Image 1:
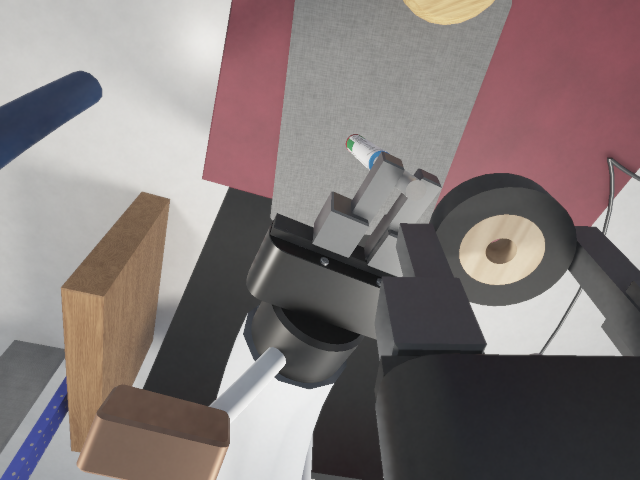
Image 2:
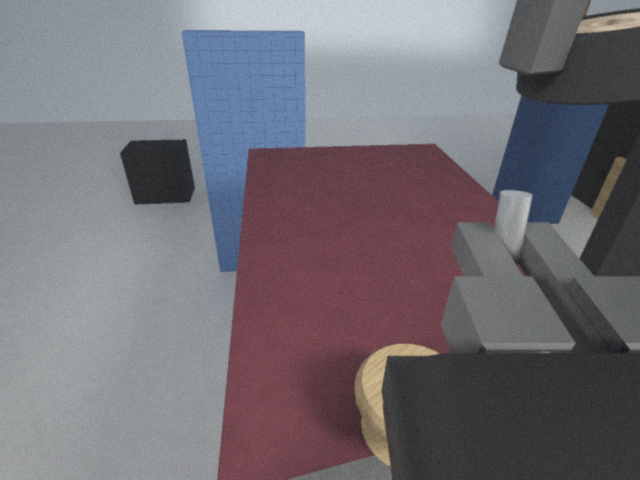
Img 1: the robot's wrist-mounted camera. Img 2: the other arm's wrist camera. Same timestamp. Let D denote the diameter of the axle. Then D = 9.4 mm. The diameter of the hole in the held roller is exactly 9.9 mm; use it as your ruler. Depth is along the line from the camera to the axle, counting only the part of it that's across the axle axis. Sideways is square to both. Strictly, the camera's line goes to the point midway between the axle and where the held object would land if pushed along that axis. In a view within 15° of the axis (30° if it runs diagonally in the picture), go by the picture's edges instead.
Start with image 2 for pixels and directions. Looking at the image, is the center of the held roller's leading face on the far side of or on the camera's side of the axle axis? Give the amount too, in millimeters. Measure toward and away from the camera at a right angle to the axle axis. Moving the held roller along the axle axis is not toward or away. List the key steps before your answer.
Image 2: leading end at (601, 82), axle at (516, 193)
Image 1: leading end at (490, 231), axle at (416, 190)
Let g be the gap along the axis, d the offset away from image 2's camera, and s the offset to the right in image 2
s ≈ 16.4 mm
In image 2 it looks 34.8 mm out along the axis: 0.98 g + 0.21 d - 0.01 s = 34.8
In image 1 it looks -4.8 mm across the axis (down is positive): -0.94 d + 0.33 s = -4.8
Solving: g = 33.3 mm, d = 10.9 mm
=> 10.9 mm to the far side
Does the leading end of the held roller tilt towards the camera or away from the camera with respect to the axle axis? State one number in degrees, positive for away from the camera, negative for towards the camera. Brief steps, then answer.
If it were straight, the held roller would be seen about 91° from end-on
It's seen about 76° from end-on
Its rear end leans 91 - 76 = 15° towards the camera, so its leading end points away from the camera
=> 15
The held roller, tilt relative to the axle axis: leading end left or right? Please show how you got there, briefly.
Leading end at (601, 82)
10 mm back along its center line: (608, 46)
If it were straight, that would be at (610, 45)
The difference has a component of 2.8 px left
At about 4.28 px/mm, that's 2.8 / 4.28 = 0.7 mm
Its rear end leans asin(0.7 / 10) = 4° that way, so its leading end points right
=> right
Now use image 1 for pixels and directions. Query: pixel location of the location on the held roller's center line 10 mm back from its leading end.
(496, 243)
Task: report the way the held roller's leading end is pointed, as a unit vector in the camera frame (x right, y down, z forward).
[0.16, -0.45, 0.88]
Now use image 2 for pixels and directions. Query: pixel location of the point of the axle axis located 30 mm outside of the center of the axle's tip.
(534, 95)
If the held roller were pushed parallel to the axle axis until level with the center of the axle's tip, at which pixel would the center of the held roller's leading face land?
(574, 193)
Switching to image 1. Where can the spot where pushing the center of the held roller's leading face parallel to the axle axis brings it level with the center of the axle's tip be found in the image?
(453, 205)
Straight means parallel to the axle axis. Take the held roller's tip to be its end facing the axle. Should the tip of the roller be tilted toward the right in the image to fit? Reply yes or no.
no
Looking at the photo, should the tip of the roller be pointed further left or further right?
It should be pointed further left.
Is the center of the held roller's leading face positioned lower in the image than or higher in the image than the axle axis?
lower
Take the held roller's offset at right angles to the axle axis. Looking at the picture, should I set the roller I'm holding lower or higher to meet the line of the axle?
higher
